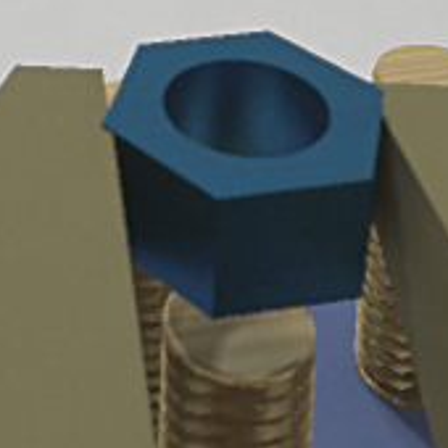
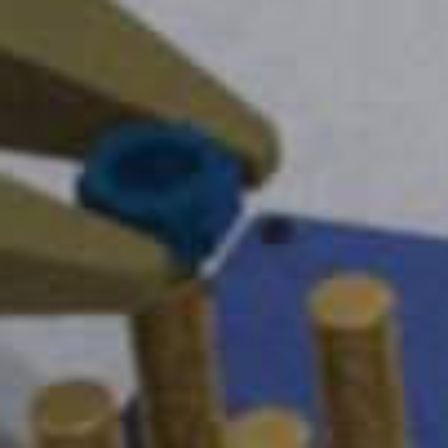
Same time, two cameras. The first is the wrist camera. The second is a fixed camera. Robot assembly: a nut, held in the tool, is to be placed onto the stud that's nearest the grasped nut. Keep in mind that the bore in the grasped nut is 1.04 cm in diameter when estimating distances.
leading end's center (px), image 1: (240, 222)
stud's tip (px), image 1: (238, 318)
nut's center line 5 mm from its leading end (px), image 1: (243, 154)
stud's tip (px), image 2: (162, 269)
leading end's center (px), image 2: (164, 227)
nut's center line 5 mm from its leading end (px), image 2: (159, 192)
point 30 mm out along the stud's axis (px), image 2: (131, 52)
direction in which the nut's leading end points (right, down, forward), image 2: [0.02, 0.82, 0.58]
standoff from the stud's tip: 6.4 mm
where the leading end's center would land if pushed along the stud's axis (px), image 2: (170, 272)
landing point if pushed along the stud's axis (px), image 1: (236, 305)
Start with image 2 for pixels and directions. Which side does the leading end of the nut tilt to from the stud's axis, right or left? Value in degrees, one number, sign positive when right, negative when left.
0
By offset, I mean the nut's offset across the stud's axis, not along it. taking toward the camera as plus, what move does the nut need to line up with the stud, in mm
-0.8 mm
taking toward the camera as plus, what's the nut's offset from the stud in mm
+0.8 mm
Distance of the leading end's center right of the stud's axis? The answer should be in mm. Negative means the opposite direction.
0.9
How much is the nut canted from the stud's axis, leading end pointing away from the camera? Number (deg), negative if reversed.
0
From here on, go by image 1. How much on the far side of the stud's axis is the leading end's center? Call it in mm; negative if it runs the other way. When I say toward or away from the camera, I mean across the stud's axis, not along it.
1.1
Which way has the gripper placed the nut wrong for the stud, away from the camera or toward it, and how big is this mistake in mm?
Away from the camera, 1.1 mm.
